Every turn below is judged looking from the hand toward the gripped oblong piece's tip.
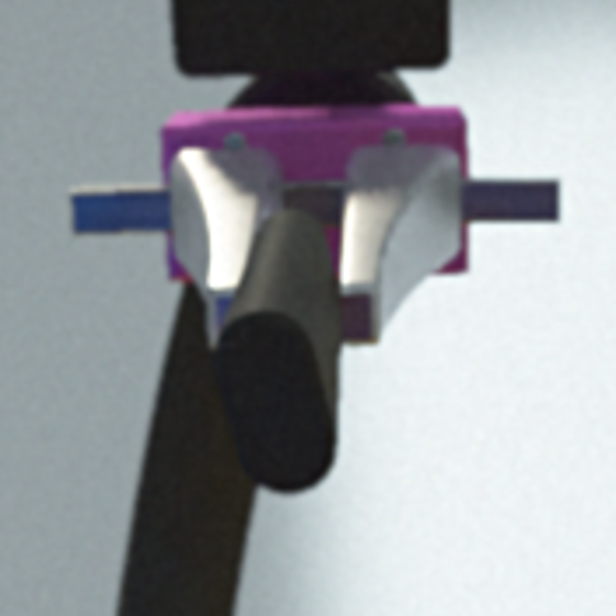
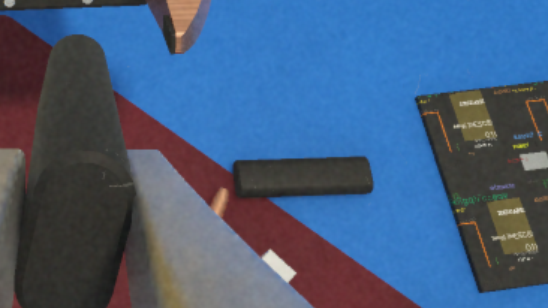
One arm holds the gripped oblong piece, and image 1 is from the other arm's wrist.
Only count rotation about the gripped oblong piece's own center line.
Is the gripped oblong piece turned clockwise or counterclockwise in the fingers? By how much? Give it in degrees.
clockwise, 13 degrees
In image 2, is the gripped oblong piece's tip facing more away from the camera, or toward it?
away
